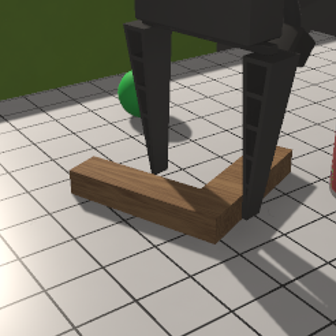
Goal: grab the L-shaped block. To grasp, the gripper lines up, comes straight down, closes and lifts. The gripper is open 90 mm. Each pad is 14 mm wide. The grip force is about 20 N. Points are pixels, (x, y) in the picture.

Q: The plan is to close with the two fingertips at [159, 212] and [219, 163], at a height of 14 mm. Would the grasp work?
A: Yes.
